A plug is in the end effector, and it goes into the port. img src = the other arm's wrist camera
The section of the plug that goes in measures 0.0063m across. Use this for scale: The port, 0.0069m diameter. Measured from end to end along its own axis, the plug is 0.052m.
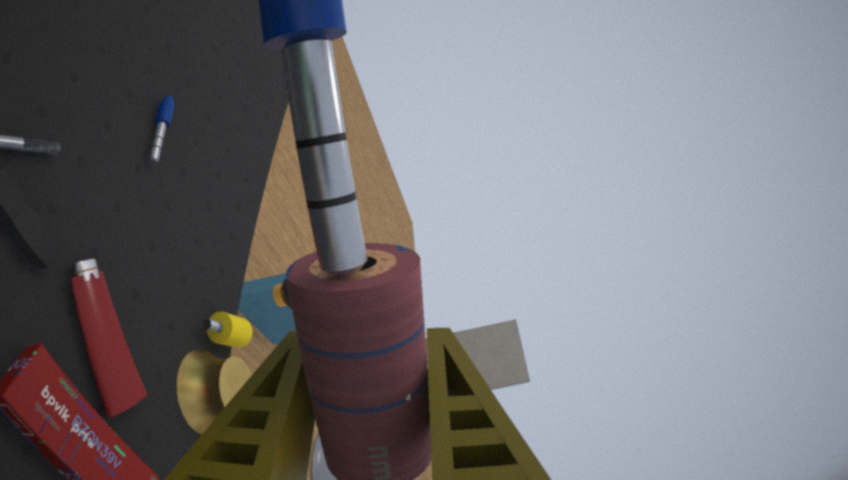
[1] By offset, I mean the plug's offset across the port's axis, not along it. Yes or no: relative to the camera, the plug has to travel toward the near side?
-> No
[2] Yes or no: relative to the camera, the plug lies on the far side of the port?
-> No
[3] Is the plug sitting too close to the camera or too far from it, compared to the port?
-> Too close
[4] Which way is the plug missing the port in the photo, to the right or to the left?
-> It's missing it to the left.
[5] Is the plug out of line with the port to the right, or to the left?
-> left
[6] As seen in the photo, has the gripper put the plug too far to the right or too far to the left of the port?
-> It has put it too far to the left.
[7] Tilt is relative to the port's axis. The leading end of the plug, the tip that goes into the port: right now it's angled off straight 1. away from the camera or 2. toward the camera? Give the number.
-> 2
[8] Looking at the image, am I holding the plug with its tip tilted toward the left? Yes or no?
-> No
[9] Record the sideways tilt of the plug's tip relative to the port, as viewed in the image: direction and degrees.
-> Right, 4°
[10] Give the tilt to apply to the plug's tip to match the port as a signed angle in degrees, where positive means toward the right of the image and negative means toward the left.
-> -4°
